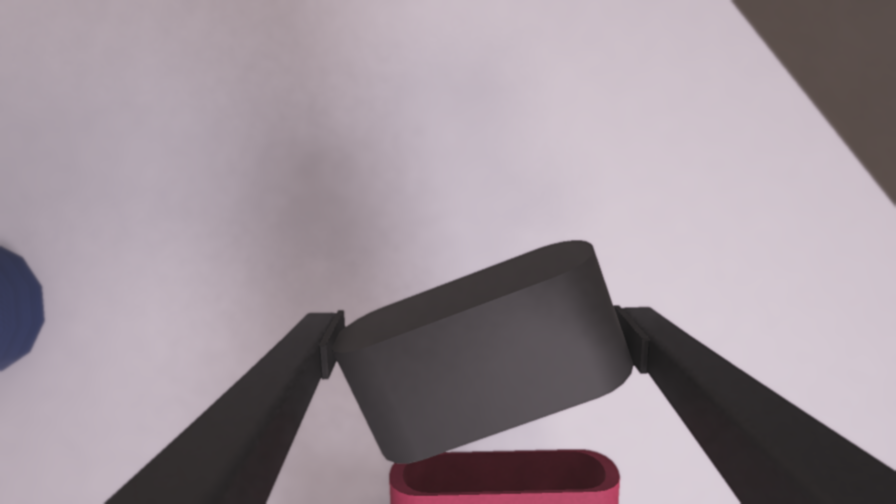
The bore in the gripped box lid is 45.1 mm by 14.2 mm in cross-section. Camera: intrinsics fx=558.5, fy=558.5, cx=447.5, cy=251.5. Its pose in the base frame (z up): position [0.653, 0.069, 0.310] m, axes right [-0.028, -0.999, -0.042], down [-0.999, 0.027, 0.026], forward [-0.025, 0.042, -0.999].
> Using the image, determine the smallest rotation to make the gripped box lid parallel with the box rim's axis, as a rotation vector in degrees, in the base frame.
[4, 1, -20]
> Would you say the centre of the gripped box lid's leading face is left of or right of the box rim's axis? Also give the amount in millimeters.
0.0 mm
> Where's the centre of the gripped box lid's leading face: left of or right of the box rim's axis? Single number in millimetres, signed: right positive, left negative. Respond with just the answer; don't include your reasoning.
0.0
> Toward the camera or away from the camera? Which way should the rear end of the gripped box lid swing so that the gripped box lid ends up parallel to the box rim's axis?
away
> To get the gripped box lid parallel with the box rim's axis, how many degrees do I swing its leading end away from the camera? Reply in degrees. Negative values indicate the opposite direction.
-2.7
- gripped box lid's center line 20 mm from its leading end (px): [465, 309]
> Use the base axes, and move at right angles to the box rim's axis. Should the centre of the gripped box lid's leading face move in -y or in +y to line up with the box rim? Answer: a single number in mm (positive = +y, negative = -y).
0.0
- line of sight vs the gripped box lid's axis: 60.5°
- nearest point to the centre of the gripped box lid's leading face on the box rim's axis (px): [504, 403]
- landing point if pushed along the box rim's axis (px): [503, 470]
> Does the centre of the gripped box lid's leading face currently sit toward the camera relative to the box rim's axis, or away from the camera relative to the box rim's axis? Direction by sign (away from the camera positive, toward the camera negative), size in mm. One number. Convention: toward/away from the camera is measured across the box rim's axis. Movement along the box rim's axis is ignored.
0.2
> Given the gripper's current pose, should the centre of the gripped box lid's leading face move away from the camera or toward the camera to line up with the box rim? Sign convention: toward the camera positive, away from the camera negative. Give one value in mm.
0.2
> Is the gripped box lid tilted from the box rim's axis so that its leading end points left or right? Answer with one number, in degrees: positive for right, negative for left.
20.4
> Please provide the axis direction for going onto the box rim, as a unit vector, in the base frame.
[-0.98, 0.02, -0.22]
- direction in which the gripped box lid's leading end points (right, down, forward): [0.37, 0.90, 0.23]
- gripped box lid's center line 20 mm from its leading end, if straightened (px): [504, 301]
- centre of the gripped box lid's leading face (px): [503, 402]
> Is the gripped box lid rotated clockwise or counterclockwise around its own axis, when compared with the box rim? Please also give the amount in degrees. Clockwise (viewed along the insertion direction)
clockwise, 0.6°
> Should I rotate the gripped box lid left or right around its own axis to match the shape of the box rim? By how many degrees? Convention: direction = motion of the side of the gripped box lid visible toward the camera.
right, 0.6°
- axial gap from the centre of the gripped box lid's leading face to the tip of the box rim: 14.5 mm
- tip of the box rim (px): [503, 471]
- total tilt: 20.5°
